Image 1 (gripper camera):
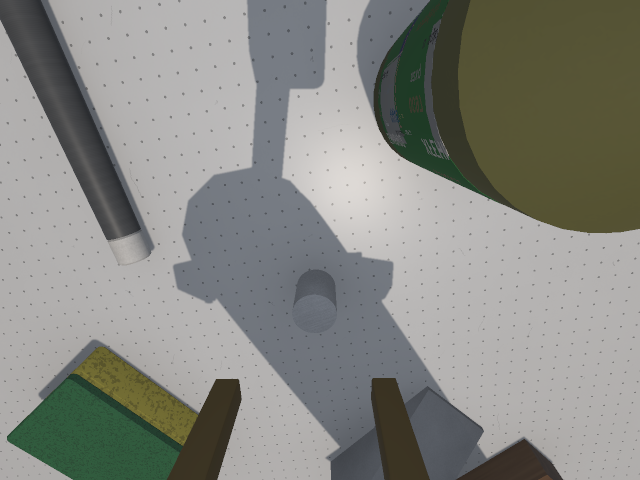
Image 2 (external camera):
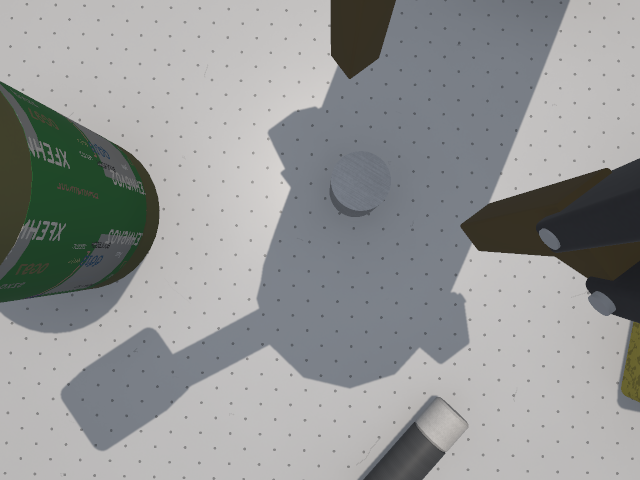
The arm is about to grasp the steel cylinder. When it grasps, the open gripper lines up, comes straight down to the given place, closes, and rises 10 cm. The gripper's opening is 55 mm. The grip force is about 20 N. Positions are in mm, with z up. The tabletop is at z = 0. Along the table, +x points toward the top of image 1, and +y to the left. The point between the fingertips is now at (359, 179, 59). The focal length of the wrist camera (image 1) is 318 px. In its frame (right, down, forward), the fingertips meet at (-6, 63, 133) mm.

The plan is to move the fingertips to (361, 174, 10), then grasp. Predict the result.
It slips out as the fingers close.
